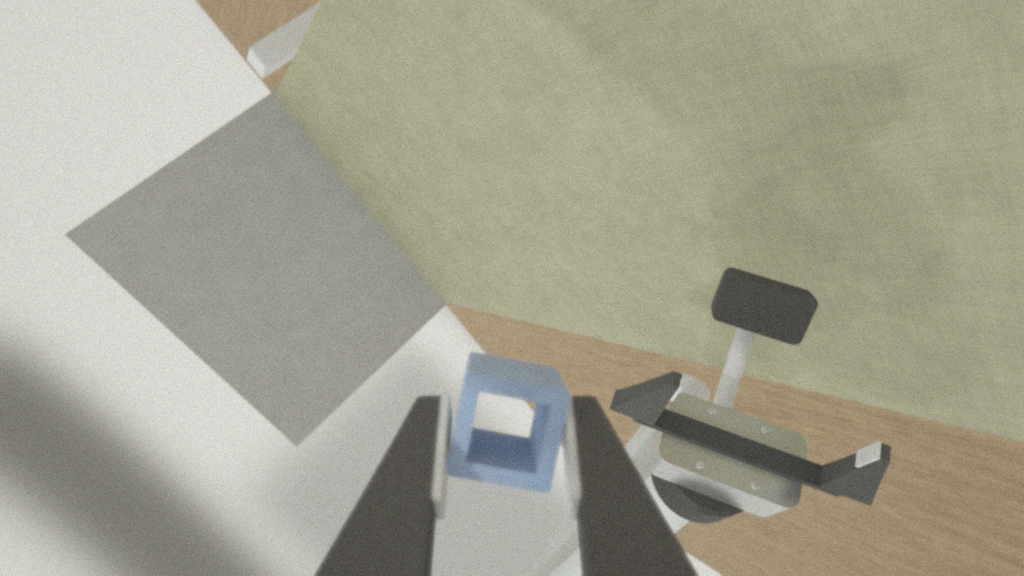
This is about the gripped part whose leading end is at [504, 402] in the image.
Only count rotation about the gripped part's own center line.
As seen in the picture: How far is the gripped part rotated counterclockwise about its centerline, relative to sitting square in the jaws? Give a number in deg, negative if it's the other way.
-11.2

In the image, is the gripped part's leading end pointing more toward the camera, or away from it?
away

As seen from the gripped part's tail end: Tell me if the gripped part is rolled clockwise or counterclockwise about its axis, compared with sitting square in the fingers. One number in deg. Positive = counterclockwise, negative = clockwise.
-11.2
